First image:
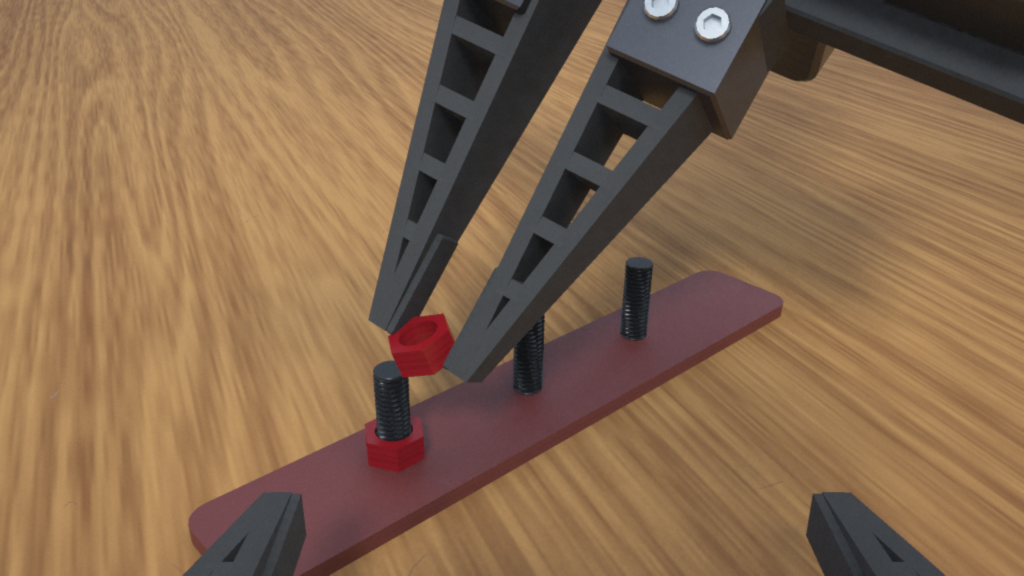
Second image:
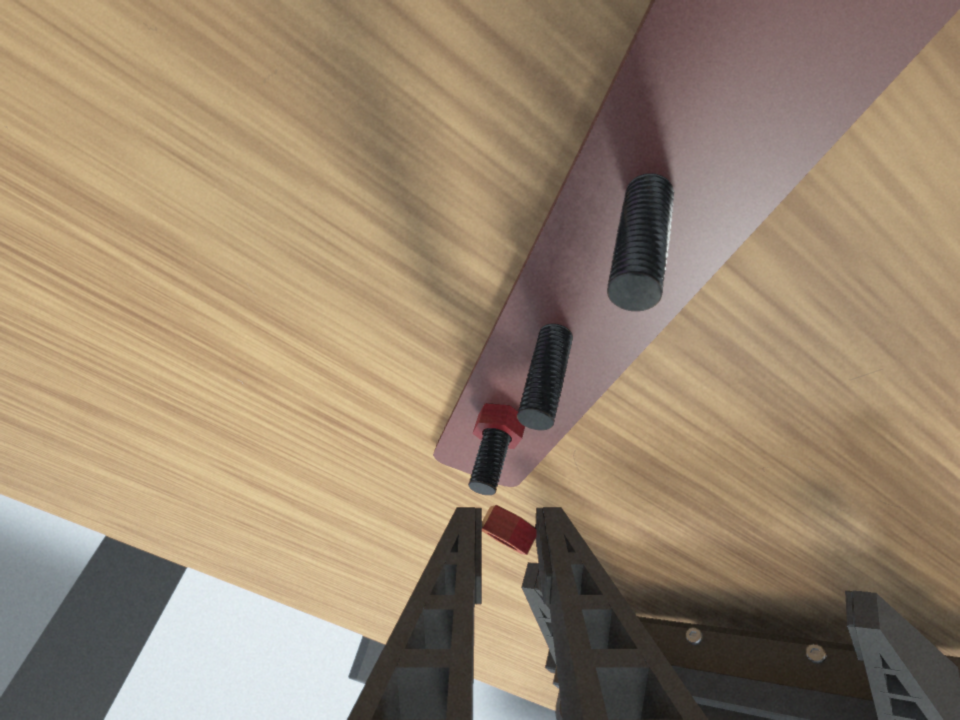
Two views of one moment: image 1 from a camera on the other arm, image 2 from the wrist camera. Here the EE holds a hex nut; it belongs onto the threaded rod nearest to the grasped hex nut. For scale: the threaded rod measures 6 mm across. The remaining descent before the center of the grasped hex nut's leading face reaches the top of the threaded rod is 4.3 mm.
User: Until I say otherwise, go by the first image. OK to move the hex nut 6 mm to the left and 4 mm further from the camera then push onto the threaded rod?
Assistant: No. Swing the hex nut's tail end 20° to the right, pivoting on its leading end. Then make that move, and slide it straight on.
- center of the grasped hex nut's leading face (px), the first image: (429,358)
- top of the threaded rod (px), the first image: (390,369)
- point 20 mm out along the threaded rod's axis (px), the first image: (384,259)
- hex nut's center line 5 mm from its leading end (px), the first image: (418,333)
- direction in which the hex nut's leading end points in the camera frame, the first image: [0.32, 0.82, 0.47]
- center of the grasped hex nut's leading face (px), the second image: (514,517)
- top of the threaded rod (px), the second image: (481,489)
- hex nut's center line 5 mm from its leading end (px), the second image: (502,541)
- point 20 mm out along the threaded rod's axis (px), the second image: (453,590)
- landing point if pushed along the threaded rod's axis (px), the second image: (519,497)
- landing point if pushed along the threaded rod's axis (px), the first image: (430,380)

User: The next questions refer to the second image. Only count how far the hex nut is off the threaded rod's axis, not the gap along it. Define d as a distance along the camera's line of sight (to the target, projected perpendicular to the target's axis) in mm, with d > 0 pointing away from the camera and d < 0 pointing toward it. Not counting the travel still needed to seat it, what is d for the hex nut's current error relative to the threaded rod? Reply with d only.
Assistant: -1

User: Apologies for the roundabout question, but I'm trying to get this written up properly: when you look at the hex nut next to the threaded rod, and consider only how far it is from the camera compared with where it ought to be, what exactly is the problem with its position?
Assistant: It's too close to the camera

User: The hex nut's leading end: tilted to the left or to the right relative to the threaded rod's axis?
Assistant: right

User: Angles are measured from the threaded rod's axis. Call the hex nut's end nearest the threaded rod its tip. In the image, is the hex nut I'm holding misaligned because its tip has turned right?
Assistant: Yes
